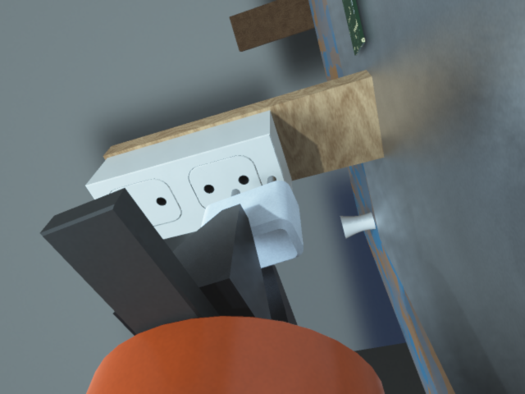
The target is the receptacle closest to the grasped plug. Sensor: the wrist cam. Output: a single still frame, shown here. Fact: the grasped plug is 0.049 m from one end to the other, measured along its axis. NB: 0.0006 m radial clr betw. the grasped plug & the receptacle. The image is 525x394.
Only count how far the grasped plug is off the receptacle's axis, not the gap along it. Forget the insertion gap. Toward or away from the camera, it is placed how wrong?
Too much toward the camera
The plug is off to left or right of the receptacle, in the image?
Right
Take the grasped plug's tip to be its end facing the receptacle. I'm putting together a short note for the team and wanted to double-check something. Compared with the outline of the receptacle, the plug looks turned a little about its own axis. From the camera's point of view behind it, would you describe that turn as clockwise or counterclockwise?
Counterclockwise
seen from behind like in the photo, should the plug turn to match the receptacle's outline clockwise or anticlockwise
clockwise
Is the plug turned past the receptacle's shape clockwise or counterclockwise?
counterclockwise
